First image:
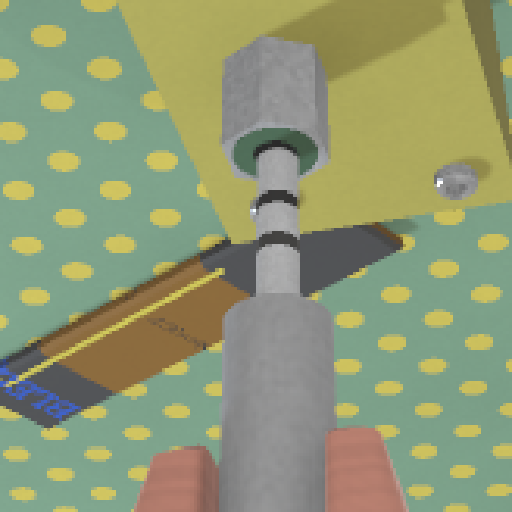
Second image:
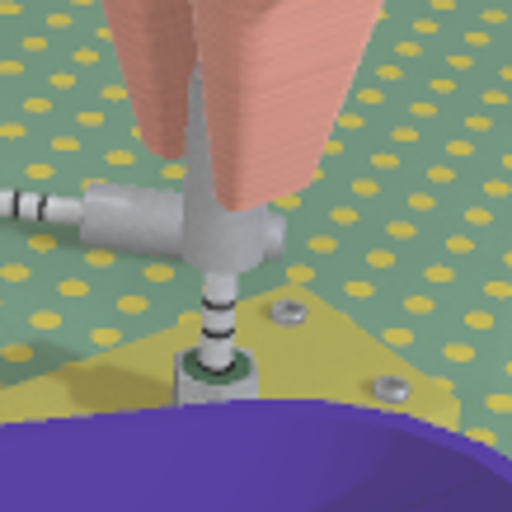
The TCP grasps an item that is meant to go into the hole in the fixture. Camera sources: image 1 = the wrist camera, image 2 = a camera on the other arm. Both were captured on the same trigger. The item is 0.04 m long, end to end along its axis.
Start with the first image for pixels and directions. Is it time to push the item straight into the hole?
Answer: Yes. It's lined up and straight, so push it straight in.

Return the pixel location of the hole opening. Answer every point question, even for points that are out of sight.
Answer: (275, 153)

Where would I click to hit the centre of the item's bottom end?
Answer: (277, 155)

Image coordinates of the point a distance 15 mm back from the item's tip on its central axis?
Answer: (278, 336)

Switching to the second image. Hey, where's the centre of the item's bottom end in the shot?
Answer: (215, 363)

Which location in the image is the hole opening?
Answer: (216, 365)

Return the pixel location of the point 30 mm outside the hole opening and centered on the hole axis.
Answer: (230, 119)

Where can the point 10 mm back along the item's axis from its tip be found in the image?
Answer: (220, 284)

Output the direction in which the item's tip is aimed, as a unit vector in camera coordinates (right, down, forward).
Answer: [-0.08, 0.83, 0.54]

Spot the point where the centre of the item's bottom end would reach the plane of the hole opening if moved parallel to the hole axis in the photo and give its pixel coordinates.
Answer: (215, 364)

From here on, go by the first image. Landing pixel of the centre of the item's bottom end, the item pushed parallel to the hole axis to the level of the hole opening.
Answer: (277, 153)
